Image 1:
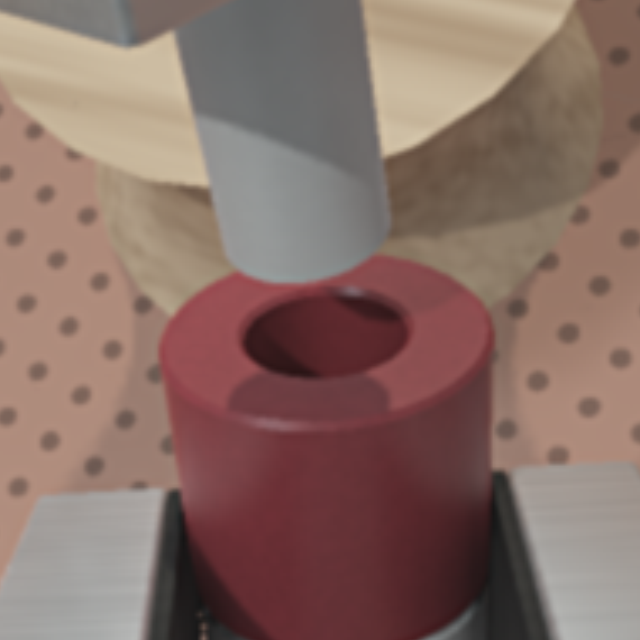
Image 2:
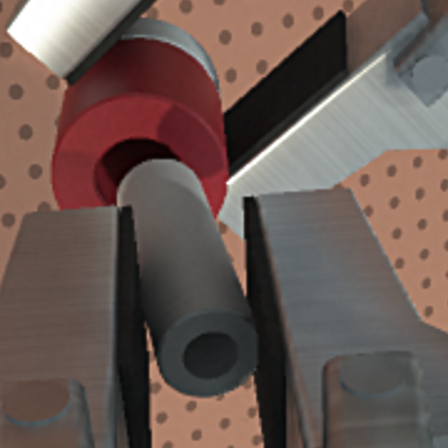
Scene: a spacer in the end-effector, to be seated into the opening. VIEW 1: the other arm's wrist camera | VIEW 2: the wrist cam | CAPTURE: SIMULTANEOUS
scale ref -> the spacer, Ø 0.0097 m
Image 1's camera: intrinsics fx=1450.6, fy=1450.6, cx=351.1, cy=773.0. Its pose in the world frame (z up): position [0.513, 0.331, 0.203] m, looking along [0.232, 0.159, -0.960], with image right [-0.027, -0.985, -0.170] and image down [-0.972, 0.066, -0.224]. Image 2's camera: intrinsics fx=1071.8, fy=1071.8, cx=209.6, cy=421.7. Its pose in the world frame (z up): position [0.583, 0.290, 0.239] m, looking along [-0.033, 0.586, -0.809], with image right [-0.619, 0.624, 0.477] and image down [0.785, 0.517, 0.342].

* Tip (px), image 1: [307, 230]
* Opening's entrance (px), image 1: [325, 330]
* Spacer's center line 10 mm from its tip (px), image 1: [275, 60]
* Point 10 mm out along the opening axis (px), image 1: [314, 173]
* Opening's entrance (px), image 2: [139, 180]
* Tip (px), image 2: [159, 199]
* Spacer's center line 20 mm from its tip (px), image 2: [189, 290]
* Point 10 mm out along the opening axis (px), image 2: [138, 221]
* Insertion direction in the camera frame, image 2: [-0.03, -0.63, 0.78]
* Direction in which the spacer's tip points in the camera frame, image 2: [-0.18, -0.60, 0.78]
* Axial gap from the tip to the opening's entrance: 8.0 mm
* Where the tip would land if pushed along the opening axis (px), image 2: [160, 167]
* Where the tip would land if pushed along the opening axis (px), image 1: [316, 354]
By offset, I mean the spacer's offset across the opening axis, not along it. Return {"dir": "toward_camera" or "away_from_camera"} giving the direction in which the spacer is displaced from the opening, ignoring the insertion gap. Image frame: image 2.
{"dir": "toward_camera"}
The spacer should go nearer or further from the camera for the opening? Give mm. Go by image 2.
Further, 1.7 mm.
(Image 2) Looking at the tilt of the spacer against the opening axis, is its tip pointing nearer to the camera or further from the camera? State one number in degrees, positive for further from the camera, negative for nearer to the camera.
1
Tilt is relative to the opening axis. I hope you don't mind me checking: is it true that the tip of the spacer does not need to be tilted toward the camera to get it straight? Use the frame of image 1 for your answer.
No
